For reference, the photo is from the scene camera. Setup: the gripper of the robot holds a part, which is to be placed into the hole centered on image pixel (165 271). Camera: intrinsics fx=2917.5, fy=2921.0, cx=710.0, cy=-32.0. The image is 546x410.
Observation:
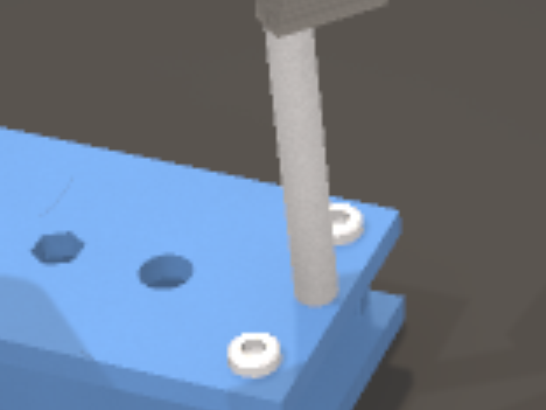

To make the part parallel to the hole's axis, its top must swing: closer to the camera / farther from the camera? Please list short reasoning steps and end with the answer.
If it were straight, the part would be seen about 50° from end-on
It's seen about 45° from end-on
Its top leans 50 - 45 = 5° closer to the camera, so its tip points farther from the camera
=> farther

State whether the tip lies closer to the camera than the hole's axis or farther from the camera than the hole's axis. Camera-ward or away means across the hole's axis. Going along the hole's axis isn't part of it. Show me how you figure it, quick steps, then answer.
Tip at (316, 290), hole at (165, 271)
Gap along the axis ≈ 0.4 mm
Pushed straight in, it lands at (316, 293)
Its miss has a component of 36.6 px closer to the camera
Scale that way ≈ 5.64 px/mm
Offset = 36.6 / 5.64 = 6.5 mm
=> closer

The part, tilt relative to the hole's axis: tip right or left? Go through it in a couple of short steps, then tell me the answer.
Tip at (316, 290)
30 mm back along its center line: (295, 92)
If it were straight, that would be at (302, 76)
The difference has a component of 8.3 px left
At about 9.42 px/mm, that's 8.3 / 9.42 = 0.9 mm
Its top leans asin(0.9 / 30) = 2° that way, so its tip points right
=> right

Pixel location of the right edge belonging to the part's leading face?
(338, 288)
